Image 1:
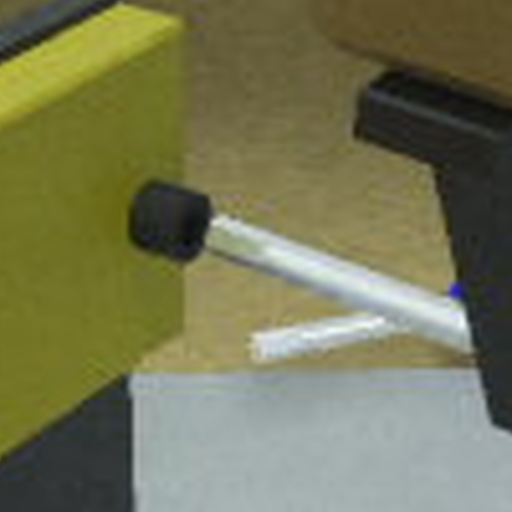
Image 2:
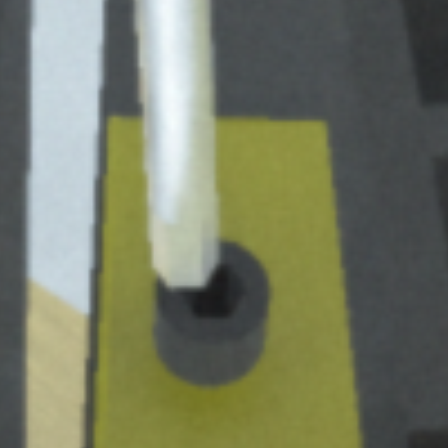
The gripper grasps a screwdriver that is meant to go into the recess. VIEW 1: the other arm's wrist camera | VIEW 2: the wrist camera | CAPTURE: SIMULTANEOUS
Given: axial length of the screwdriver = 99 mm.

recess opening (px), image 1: [192, 228]
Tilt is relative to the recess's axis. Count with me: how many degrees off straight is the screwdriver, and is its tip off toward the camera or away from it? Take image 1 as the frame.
6 degrees, toward the camera.
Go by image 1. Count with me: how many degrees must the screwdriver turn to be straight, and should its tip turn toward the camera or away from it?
6 degrees, away from the camera.
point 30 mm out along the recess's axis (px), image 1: [366, 281]
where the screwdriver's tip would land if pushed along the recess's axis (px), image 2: [185, 275]
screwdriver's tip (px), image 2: [185, 264]
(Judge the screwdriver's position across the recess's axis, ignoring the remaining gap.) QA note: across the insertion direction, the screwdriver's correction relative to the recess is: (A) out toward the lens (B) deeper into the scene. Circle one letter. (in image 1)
A
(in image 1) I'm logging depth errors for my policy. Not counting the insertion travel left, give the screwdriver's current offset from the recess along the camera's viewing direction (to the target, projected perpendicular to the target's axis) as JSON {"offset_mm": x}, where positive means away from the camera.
{"offset_mm": 3}
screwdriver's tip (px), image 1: [212, 234]
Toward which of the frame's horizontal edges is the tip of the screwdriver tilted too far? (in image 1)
Toward the top edge
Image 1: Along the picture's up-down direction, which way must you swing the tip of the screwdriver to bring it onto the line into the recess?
Downward
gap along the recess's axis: 2 mm
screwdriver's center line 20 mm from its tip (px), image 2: [178, 122]
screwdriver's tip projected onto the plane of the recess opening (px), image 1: [202, 230]
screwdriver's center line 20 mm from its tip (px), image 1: [330, 278]
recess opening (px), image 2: [212, 290]
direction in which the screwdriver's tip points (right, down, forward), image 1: [-0.85, -0.40, 0.35]
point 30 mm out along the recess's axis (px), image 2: [226, 100]
